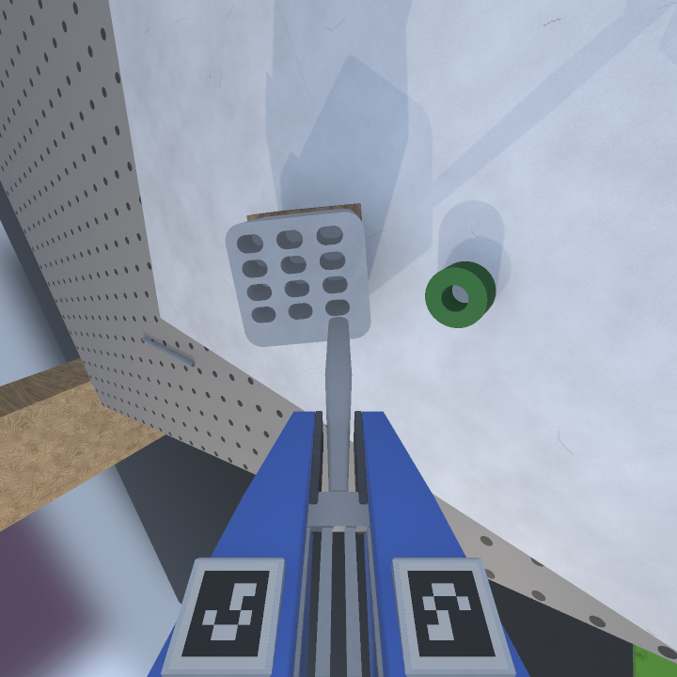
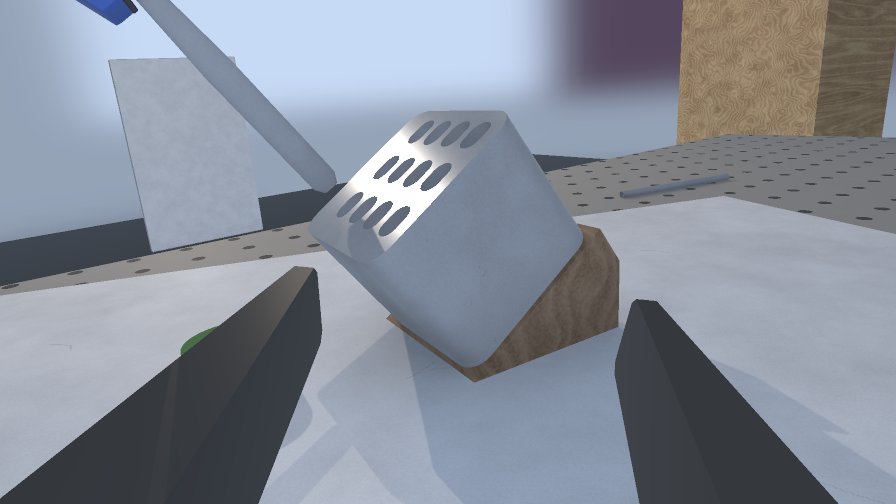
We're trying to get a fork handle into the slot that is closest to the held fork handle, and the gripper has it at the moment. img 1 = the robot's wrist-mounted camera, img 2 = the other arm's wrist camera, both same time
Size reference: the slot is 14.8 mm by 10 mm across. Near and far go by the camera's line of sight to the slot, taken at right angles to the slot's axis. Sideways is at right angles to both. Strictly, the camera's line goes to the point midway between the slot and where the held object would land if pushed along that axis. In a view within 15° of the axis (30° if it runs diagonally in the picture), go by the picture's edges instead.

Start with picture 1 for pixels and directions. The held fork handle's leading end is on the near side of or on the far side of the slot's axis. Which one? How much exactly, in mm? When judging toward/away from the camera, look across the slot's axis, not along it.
4.5 mm to the far side

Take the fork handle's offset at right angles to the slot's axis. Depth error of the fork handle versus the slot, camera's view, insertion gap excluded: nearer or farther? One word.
farther

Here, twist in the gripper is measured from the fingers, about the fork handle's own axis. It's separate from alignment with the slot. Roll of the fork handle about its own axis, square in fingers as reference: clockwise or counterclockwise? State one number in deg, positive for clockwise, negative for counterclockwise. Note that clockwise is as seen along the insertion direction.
0

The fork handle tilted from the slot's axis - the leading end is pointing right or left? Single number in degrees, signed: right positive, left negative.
-1

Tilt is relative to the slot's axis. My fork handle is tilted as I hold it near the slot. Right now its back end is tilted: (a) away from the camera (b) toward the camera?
a

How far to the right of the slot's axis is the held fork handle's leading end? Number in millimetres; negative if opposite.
0.8

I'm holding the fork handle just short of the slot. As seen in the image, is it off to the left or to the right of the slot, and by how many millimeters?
To the right, 0.8 mm

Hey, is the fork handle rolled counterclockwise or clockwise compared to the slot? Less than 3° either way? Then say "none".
clockwise

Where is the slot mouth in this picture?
[337, 307]

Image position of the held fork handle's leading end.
[338, 320]

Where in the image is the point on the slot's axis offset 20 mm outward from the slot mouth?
[337, 318]

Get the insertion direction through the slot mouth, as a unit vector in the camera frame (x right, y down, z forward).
[0.01, -0.37, 0.93]

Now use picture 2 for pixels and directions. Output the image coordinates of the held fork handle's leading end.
[330, 187]

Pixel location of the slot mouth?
[349, 204]

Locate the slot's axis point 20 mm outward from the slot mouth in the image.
[317, 169]

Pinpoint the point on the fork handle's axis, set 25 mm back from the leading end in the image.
[287, 141]

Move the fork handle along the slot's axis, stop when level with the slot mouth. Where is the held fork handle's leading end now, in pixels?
[345, 203]

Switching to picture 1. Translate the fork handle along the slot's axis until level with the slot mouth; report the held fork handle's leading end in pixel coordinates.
[338, 315]

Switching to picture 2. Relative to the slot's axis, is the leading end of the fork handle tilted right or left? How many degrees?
1° right

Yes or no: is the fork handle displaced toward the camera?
No

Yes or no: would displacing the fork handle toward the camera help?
Yes
